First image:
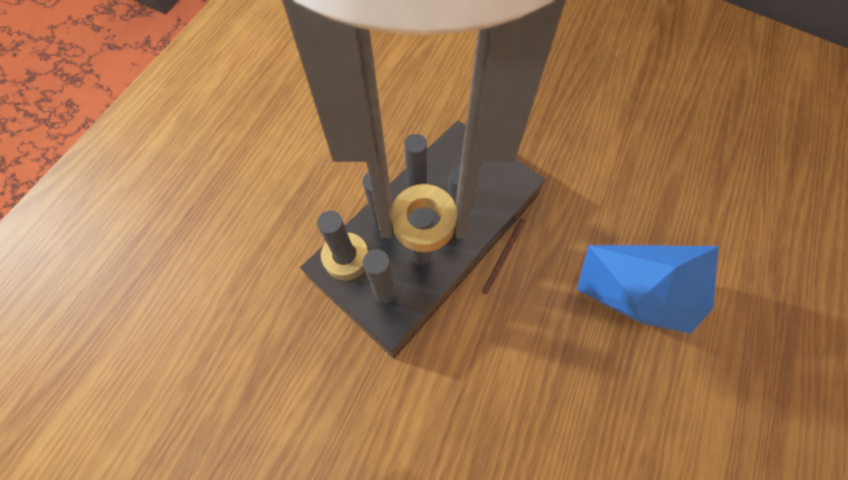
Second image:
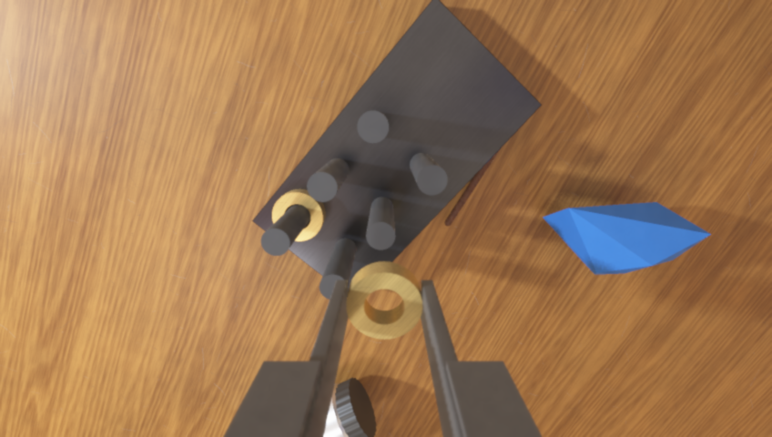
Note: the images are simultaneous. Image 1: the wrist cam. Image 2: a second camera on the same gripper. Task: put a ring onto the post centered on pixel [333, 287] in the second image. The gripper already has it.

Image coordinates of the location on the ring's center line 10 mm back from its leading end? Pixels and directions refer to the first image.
[423, 214]
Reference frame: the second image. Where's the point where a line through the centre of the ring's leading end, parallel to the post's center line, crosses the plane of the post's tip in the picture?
[384, 269]
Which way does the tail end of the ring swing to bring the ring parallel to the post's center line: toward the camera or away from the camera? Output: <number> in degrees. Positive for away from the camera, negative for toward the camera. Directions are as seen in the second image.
-3
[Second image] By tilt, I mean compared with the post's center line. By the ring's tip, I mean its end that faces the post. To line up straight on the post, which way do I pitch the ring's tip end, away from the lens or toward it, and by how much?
Away from the lens, 3°
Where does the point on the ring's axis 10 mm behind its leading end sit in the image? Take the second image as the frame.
[384, 306]
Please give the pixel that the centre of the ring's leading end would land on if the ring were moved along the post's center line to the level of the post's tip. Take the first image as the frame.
[424, 244]
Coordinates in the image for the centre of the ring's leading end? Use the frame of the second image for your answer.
[384, 293]
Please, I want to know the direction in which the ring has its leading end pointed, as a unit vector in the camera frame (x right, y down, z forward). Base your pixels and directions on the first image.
[0.01, 0.37, 0.93]
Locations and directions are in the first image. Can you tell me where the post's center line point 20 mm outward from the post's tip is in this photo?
[371, 246]
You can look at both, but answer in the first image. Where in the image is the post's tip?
[375, 261]
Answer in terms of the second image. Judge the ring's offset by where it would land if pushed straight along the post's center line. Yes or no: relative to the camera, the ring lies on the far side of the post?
No
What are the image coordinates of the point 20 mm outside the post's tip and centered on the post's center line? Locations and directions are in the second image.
[327, 306]
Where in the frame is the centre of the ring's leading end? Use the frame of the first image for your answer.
[424, 222]
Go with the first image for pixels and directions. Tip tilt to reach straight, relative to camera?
3° toward the camera.
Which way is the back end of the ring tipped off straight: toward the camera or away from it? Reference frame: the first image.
The back end is tipped toward the camera.
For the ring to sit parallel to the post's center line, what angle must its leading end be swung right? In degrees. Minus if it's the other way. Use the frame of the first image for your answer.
-1
